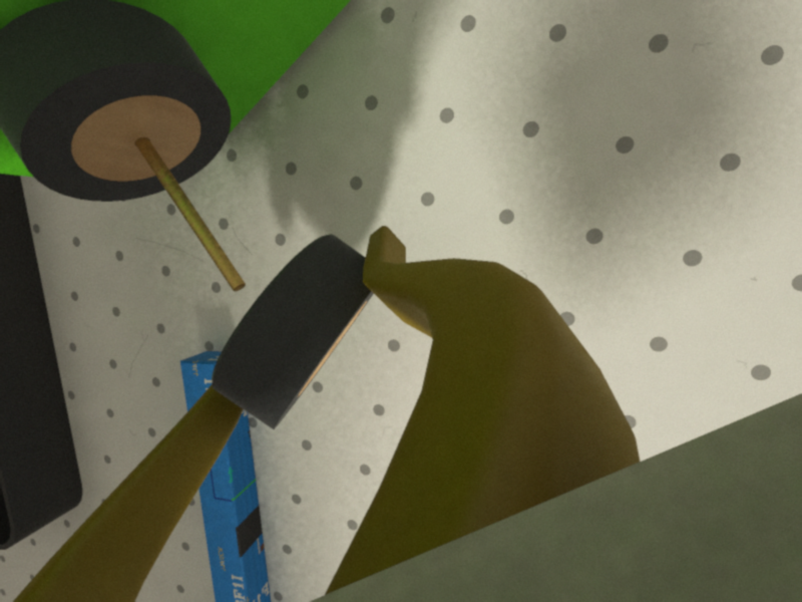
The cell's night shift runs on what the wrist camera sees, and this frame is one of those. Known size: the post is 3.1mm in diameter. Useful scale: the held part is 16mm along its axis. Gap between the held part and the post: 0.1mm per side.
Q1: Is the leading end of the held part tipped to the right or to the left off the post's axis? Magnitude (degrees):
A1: Left, 20°
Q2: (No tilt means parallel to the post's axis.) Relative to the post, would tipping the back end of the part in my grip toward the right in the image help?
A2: No
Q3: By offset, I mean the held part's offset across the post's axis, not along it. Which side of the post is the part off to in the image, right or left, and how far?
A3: Right, 4 mm
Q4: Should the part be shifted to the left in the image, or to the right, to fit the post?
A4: It should be shifted to the left.
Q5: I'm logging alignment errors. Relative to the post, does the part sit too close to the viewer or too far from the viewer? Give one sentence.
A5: It sits too far from the viewer.
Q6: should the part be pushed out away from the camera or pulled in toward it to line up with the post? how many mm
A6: pulled in toward the camera, 2 mm
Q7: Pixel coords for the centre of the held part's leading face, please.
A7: [277, 308]
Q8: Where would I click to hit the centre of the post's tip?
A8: [239, 288]
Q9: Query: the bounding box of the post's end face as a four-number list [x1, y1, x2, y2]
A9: [233, 284, 246, 292]
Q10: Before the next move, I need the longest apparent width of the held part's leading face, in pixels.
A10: 194 px
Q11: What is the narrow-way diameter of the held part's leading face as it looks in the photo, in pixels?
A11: 38 px
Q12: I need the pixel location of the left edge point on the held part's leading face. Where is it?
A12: [213, 387]
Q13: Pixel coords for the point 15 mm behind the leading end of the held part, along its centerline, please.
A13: [330, 345]
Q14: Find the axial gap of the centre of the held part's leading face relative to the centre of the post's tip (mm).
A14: 8 mm
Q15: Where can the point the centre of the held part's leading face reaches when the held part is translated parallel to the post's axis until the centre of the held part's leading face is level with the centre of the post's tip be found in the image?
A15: [258, 280]
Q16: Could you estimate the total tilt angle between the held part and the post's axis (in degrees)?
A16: 20°
